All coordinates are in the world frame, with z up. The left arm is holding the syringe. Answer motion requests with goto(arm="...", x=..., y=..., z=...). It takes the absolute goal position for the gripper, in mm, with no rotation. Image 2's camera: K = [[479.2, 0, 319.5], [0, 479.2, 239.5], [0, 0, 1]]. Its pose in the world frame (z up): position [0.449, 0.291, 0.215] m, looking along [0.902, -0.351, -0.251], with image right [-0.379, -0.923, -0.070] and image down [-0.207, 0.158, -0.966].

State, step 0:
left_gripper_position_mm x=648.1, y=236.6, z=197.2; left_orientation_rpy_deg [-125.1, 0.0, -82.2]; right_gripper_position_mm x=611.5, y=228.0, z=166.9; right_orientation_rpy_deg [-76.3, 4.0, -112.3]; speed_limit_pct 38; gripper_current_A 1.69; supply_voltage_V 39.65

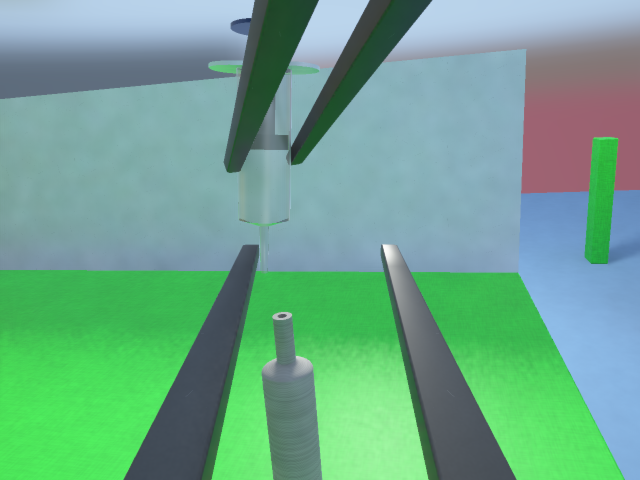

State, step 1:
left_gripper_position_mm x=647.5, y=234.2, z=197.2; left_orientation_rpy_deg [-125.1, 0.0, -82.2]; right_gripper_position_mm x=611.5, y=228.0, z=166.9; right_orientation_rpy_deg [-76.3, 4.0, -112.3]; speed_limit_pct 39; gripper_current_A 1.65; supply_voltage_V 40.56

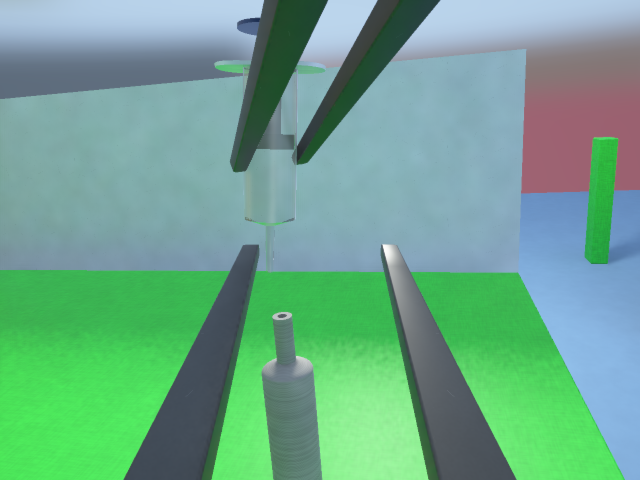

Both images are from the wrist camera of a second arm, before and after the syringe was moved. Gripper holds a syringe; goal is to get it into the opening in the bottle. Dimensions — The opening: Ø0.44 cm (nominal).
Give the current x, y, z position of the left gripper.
x=647.5, y=234.2, z=197.2

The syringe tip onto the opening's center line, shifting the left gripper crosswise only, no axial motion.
goto(arm="left", x=644.7, y=231.3, z=197.2)

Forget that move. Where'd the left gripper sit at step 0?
x=648.1, y=236.6, z=197.2

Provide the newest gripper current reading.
1.65 A
